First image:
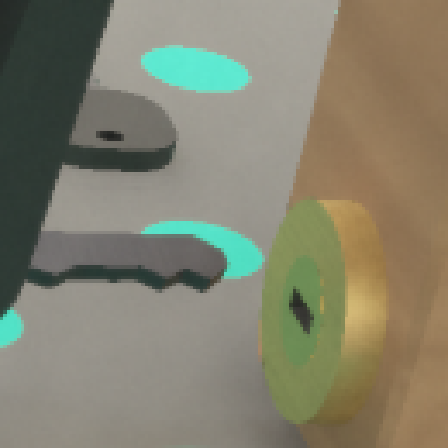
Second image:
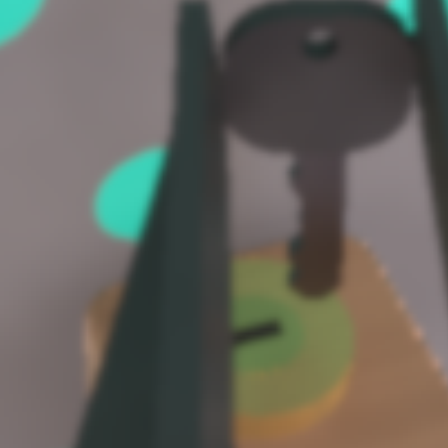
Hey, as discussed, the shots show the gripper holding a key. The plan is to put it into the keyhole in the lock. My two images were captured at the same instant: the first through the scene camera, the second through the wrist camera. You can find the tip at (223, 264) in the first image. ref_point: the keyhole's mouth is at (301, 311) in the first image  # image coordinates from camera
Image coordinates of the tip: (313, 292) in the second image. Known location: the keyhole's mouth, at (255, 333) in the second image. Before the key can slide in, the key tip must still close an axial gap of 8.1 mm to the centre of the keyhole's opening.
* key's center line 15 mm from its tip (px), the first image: (105, 262)
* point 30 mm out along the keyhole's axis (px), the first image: (54, 300)
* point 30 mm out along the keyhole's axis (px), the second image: (271, 172)
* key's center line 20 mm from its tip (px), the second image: (315, 190)
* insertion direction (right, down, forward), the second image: [-0.10, 0.75, 0.66]
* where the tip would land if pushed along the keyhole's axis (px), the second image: (308, 333)
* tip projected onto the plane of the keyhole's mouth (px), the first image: (288, 267)
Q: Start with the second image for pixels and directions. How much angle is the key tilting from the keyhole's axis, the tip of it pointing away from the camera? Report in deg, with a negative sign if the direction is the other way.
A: 4
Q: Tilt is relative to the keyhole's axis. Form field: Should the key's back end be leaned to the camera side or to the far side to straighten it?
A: The back end should be leaned 4° to the far side.
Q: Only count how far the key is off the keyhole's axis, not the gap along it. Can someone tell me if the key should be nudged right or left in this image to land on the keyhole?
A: It should be nudged left.
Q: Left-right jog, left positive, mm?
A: 7.0 mm
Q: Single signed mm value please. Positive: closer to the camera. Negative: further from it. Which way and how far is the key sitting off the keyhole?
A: -1.1
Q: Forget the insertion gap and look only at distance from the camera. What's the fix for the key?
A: Move it toward the camera.
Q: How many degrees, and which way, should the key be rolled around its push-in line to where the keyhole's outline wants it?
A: 19° counterclockwise.
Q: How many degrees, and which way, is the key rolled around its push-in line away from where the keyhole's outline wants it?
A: 19° clockwise.
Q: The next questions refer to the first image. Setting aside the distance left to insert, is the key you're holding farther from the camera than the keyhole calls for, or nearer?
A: Farther
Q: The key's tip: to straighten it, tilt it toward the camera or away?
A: Toward, by 6°.
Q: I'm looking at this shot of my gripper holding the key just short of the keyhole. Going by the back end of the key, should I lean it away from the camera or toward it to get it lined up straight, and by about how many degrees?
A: Away from the camera, 6°
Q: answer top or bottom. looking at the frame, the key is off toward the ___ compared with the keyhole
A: top
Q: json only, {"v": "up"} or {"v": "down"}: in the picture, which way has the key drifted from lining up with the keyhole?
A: {"v": "up"}
